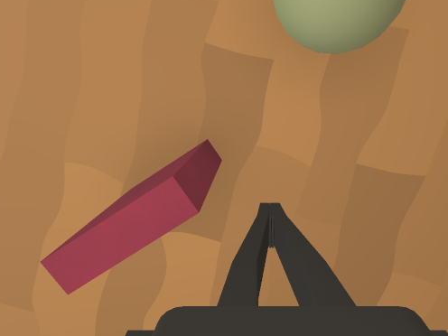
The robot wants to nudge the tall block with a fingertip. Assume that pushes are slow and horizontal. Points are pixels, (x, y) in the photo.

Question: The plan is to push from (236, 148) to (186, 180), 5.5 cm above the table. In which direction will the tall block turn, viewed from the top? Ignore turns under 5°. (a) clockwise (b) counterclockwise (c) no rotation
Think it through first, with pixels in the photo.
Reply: In the photo, it goes mostly left.
The center of mass is at (155, 197). Projected to the push's height, it's at (145, 207).
The push's line passes through the center of mass.
Pushing left, through the center of mass, slides it with almost no turn.
Answer: c
